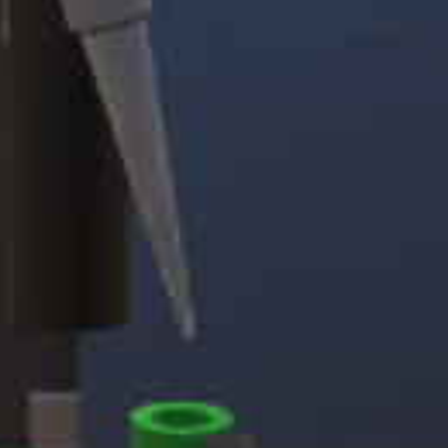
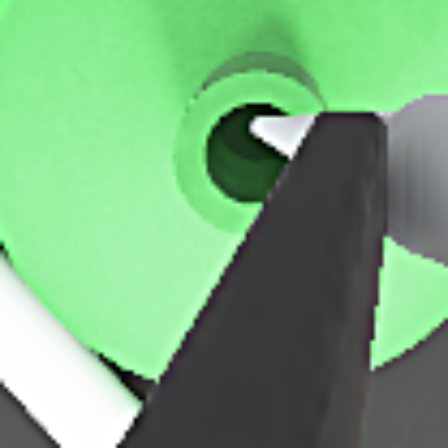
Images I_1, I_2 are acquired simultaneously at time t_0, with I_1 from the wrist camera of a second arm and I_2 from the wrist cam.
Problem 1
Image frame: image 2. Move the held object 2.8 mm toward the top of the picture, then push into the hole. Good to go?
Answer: No. That move goes the wrong way. Tilt the held object's rear end 16 degrees to the left, pivoting on its leading end. Shift the held object 2.8 mm toward the bottom of the picture. Then guide it straight in.
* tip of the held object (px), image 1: [189, 336]
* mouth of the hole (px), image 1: [181, 417]
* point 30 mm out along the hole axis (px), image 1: [188, 164]
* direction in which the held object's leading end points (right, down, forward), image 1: [0.26, 0.86, 0.43]
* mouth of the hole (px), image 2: [255, 153]
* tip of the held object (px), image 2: [261, 126]
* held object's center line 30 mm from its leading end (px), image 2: [401, 164]
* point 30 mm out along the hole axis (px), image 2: [250, 196]
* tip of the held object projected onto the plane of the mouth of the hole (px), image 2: [262, 115]
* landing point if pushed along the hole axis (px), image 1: [187, 424]

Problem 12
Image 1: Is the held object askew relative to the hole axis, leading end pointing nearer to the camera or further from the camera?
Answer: further

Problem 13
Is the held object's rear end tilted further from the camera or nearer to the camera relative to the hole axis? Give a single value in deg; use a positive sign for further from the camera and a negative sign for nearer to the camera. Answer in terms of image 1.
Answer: -7
